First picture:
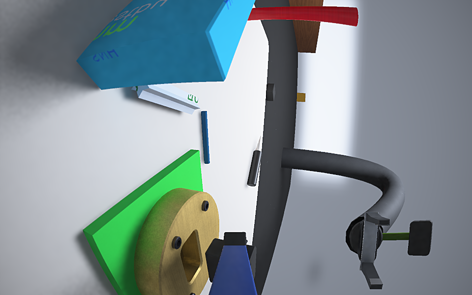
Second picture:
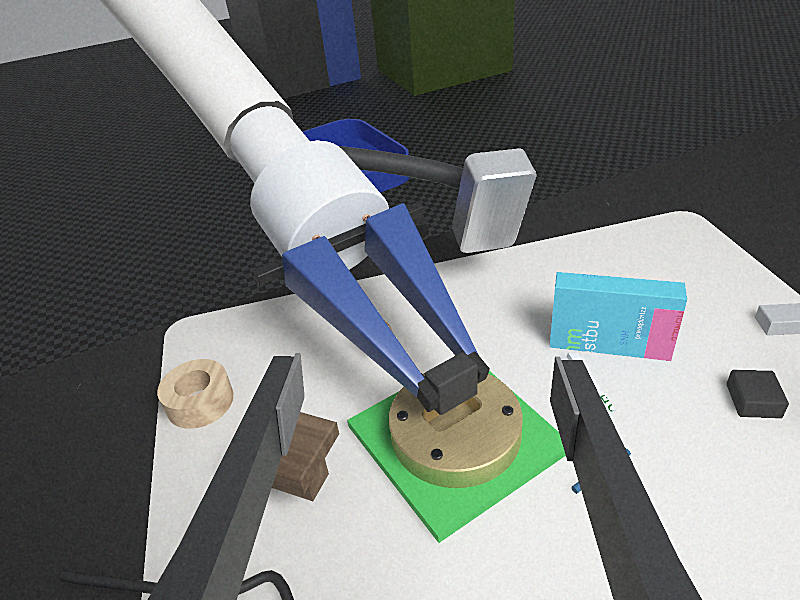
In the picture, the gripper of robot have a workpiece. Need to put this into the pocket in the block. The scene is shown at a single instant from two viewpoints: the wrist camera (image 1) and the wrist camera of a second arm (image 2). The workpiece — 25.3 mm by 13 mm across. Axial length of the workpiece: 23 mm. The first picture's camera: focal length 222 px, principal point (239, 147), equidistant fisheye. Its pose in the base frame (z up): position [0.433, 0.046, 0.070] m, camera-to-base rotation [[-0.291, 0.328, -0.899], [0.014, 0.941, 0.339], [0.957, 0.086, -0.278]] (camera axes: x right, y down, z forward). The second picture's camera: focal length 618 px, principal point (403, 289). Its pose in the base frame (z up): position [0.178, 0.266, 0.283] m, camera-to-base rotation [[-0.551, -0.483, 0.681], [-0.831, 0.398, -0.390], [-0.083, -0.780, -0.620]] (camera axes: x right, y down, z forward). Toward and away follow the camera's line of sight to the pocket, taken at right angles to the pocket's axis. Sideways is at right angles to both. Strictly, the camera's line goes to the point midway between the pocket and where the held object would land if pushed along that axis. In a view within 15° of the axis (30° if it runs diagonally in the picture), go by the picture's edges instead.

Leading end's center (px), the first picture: (211, 260)
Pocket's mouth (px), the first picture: (192, 258)
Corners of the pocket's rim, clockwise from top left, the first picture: (196, 228), (202, 264), (190, 285), (180, 250)
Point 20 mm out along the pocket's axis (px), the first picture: (227, 267)
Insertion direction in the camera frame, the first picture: [-0.96, -0.09, 0.28]
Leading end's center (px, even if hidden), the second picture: (452, 398)
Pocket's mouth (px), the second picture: (451, 408)
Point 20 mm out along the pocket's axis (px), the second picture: (449, 383)
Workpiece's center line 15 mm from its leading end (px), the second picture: (451, 378)
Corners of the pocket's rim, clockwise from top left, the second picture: (419, 411), (462, 385), (483, 405), (438, 432)
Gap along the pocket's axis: 10 mm
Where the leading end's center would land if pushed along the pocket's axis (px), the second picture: (453, 410)
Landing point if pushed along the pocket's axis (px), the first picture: (194, 256)
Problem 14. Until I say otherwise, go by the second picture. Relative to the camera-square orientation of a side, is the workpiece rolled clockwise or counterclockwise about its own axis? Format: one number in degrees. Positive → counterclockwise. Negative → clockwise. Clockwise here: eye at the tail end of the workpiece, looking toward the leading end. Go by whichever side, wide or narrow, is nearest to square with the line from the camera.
+35
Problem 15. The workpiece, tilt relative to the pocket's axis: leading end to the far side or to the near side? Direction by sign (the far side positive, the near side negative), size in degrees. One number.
0
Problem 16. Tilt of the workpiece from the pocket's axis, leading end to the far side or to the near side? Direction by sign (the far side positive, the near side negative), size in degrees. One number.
0
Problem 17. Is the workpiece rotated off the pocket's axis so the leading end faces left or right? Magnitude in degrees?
0 deg
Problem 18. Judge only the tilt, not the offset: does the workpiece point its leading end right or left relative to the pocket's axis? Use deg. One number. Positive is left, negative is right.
0
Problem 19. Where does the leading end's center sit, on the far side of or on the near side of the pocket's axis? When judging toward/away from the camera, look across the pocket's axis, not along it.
Near side
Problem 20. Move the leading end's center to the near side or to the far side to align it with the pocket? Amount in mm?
2 mm to the far side
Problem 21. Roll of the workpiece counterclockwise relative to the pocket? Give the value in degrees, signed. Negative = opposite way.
0
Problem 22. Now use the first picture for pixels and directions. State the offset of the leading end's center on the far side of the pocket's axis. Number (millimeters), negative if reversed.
+1
